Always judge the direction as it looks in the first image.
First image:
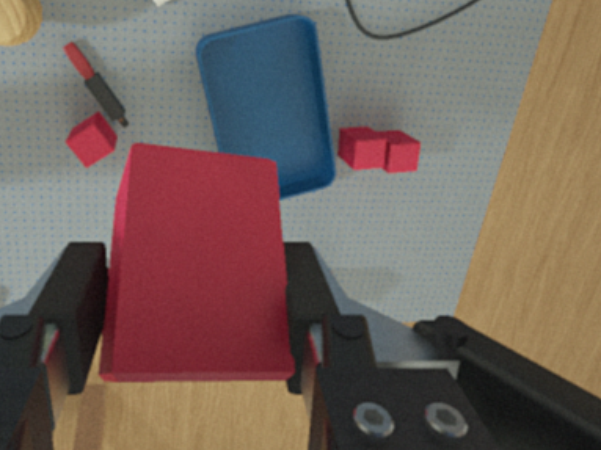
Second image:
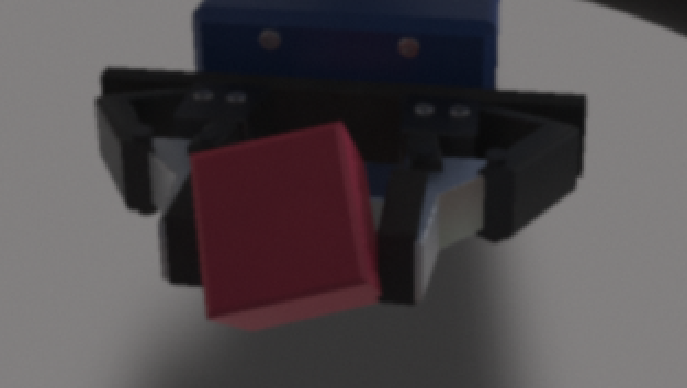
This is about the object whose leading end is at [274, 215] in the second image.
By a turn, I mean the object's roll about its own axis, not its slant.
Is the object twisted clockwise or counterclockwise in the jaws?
Clockwise

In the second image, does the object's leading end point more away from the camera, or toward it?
Toward
